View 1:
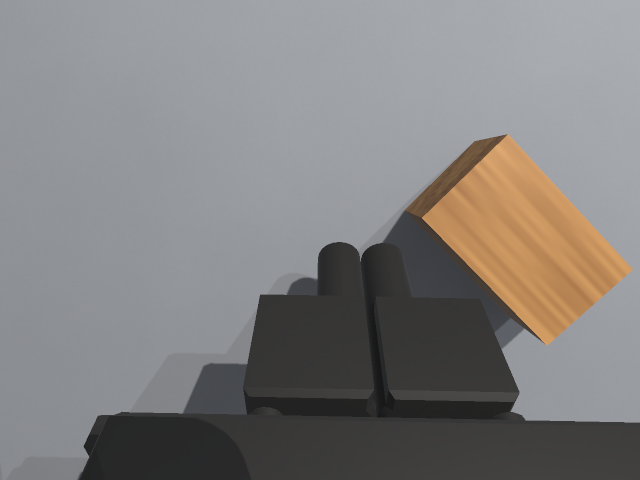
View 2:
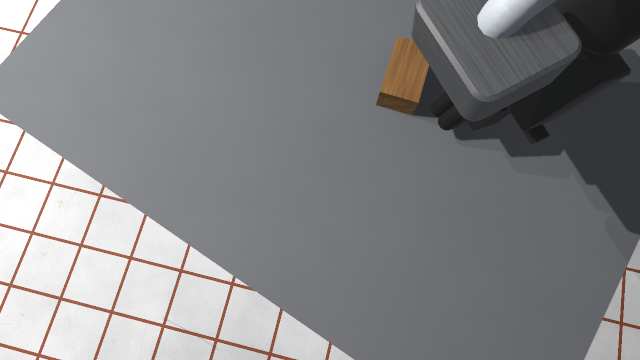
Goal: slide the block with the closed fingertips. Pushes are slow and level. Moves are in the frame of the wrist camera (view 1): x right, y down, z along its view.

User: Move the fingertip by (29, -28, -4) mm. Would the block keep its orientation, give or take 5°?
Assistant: No.

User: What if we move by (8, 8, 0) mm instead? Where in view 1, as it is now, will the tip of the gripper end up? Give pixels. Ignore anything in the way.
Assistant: (390, 303)
